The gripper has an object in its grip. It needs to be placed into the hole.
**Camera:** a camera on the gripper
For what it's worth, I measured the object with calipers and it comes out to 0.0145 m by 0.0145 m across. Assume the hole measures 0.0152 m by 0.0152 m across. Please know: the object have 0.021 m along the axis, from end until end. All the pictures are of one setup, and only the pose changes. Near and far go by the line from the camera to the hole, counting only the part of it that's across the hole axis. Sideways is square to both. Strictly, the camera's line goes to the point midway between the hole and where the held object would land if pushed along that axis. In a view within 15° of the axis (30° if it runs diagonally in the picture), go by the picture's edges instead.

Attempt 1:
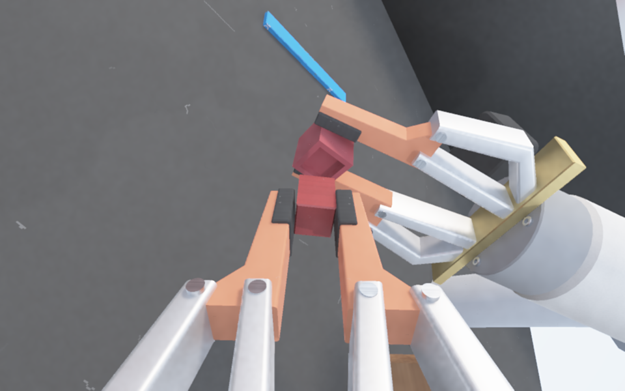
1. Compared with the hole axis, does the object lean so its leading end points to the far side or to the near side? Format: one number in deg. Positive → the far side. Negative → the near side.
10
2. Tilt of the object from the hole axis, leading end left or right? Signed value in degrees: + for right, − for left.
-4
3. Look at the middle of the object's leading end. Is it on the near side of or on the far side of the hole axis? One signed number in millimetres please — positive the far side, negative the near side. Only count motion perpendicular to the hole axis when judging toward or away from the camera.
-1.2
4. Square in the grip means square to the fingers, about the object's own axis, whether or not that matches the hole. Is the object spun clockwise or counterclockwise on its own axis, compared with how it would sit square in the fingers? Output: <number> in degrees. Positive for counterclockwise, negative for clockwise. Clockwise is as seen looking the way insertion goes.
-6
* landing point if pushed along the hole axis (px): (319, 163)
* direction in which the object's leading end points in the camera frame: [0.02, -0.56, 0.82]

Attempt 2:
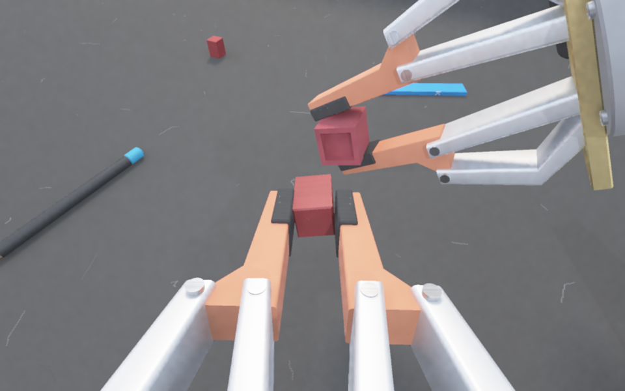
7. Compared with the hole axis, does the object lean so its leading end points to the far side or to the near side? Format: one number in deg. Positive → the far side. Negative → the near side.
8
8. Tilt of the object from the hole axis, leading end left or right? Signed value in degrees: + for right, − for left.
-16
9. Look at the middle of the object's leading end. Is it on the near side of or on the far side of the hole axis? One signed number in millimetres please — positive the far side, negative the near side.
3.1
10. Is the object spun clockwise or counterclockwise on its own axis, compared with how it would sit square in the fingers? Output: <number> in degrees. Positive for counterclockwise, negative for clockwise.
7
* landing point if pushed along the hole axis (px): (334, 151)
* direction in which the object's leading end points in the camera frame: [0.02, -0.62, 0.79]

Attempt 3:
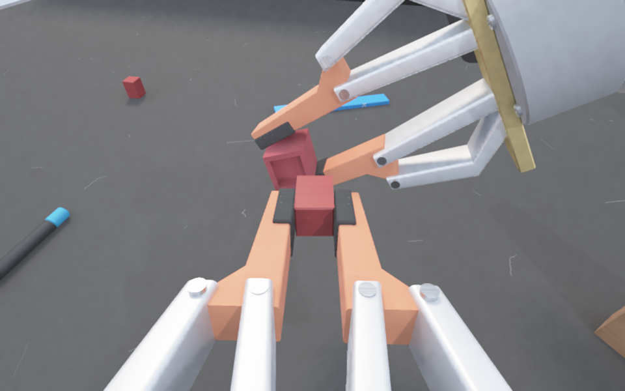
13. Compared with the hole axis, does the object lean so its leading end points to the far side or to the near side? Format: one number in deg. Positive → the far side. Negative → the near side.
-1
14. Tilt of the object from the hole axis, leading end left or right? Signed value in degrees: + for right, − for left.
-3
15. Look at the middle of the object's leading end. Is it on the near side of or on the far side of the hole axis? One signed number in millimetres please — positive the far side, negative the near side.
-7.4
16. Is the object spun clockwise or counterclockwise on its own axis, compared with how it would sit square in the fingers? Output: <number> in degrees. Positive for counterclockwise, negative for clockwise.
2
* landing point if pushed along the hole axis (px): (317, 163)
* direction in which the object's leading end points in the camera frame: [0.02, -0.62, 0.79]

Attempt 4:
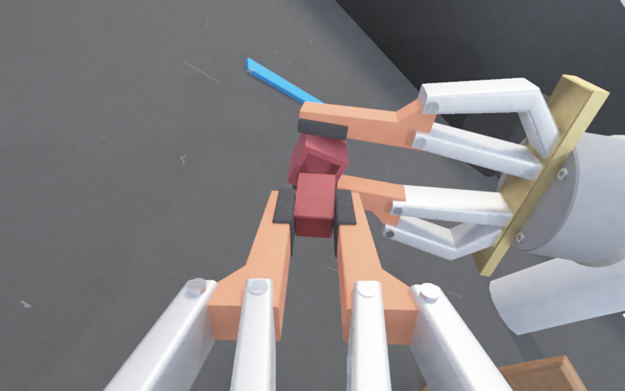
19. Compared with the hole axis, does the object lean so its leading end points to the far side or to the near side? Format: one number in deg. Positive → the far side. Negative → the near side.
-15
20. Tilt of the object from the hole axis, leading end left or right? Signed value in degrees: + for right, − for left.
3
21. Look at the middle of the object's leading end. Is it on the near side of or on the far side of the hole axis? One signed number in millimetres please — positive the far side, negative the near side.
0.2
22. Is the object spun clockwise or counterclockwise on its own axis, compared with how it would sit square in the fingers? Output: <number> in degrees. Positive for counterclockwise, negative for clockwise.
0
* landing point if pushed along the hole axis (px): (317, 173)
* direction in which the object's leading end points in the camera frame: [0.07, -0.79, 0.60]

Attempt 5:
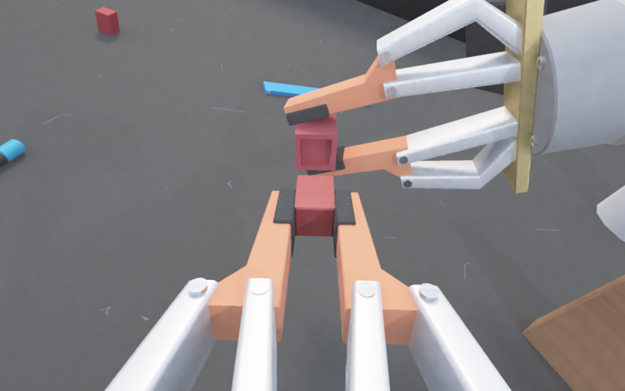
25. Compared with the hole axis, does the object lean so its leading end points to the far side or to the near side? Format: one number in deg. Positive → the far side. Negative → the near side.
0
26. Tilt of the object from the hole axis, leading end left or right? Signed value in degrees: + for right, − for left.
0
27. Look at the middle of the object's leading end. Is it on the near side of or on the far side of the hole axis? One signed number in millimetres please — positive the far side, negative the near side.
0.0
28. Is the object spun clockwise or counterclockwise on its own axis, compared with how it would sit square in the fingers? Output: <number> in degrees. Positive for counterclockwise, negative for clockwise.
0
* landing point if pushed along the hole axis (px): (315, 153)
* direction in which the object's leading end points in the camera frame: [0.02, -0.62, 0.79]
